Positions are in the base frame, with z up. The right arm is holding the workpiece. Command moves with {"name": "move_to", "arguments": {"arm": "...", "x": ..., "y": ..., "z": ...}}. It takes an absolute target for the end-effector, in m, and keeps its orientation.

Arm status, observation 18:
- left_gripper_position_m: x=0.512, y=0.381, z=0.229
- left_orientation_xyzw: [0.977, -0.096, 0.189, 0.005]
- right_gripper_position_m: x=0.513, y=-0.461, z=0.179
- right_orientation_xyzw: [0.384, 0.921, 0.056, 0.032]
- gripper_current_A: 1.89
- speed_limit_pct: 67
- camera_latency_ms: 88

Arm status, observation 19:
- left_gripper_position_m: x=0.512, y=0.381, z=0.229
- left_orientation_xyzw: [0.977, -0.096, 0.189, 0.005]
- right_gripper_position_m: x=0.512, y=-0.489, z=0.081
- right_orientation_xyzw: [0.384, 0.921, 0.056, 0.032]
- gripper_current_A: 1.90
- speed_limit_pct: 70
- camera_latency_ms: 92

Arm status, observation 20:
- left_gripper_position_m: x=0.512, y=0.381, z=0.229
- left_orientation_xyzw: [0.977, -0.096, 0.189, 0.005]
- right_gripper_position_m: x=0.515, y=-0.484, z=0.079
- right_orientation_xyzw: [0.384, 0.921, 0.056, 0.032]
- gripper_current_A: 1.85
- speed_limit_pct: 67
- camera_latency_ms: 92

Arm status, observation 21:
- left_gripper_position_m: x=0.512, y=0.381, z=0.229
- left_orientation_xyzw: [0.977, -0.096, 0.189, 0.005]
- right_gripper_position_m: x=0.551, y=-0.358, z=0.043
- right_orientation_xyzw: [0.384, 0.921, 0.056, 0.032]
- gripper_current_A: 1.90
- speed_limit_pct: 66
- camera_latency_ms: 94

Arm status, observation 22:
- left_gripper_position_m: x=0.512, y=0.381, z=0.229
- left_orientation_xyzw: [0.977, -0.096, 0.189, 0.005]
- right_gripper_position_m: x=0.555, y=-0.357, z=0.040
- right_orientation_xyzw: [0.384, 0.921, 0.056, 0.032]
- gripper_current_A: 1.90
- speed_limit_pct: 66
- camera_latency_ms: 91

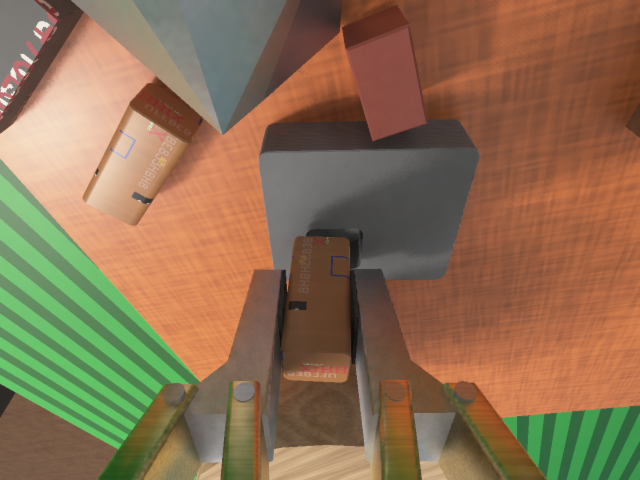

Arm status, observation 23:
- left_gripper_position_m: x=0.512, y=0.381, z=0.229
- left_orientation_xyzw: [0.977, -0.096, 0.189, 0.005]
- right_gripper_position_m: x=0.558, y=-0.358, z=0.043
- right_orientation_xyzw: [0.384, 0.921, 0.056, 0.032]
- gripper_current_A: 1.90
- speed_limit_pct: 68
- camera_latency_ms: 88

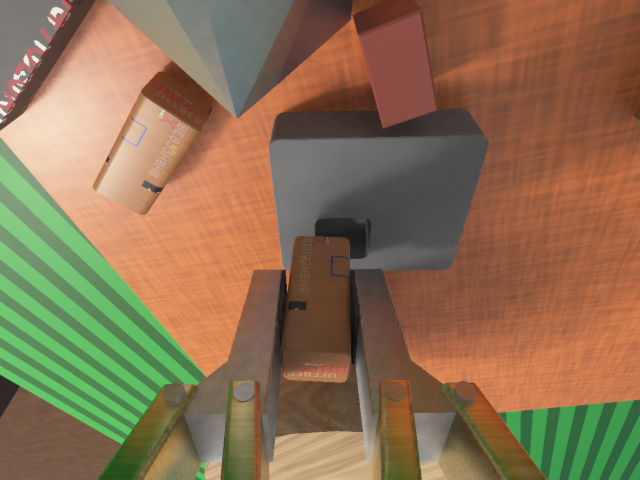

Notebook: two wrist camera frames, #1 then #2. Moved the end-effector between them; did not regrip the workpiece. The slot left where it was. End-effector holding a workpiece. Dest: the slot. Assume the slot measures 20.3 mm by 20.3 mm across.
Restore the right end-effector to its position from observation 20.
{"name": "move_to", "arguments": {"arm": "right", "x": 0.515, "y": -0.484, "z": 0.079}}

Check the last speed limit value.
68%

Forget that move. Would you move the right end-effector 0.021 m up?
{"name": "move_to", "arguments": {"arm": "right", "x": 0.558, "y": -0.358, "z": 0.064}}
